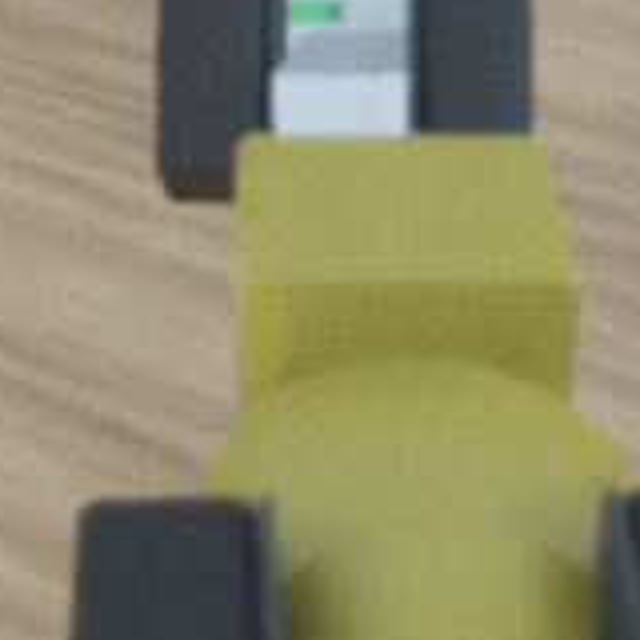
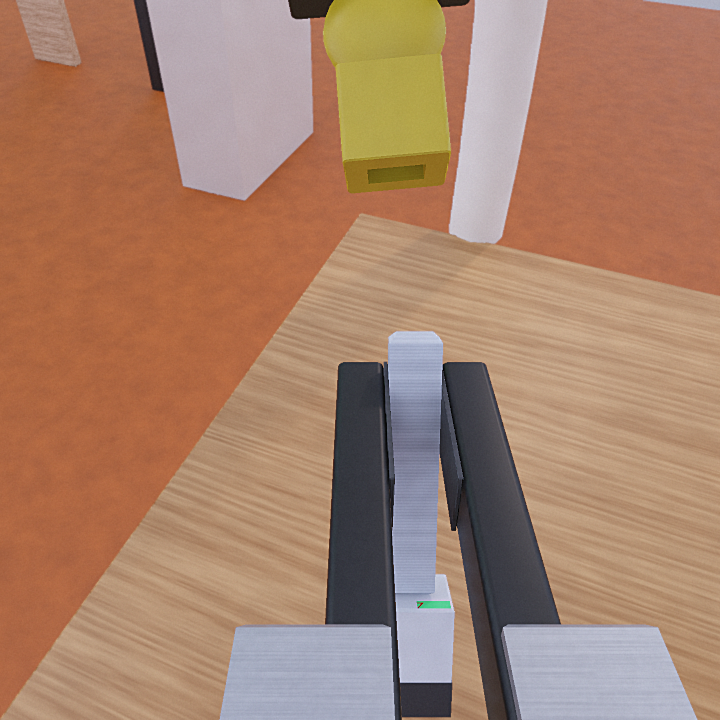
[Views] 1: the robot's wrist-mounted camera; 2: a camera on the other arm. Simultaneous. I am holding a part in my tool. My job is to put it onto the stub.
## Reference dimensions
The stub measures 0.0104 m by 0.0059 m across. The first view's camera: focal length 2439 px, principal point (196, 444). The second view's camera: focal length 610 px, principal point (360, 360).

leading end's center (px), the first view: (385, 237)
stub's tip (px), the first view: (339, 114)
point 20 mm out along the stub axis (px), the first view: (332, 142)
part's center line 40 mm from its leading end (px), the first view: (434, 606)
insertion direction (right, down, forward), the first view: [0.08, -0.23, 0.97]
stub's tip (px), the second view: (415, 332)
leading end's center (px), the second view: (396, 174)
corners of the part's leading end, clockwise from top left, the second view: (342, 161), (451, 151), (444, 185), (348, 194)
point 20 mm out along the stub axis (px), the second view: (417, 230)
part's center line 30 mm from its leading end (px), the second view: (384, 32)
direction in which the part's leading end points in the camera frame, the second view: [0.07, 0.99, -0.12]
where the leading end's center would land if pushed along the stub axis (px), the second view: (394, 327)
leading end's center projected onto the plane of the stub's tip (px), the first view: (389, 180)

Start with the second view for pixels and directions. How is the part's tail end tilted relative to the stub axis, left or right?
left

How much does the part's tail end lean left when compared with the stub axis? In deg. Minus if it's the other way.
6

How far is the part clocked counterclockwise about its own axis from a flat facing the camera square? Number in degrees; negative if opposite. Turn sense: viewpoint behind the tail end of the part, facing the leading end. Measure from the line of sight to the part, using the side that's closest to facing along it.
3

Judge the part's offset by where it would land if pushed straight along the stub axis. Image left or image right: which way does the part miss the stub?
Image left

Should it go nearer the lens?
Yes

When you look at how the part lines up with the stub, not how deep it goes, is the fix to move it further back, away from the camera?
No

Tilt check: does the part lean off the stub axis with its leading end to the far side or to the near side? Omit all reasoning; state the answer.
near side

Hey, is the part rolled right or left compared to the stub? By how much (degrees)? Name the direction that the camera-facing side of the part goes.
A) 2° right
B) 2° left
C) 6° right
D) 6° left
B

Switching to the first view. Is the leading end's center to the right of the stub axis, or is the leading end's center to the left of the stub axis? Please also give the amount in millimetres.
right, 4 mm

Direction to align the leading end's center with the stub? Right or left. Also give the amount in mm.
left, 4 mm

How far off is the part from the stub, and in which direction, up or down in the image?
5 mm down
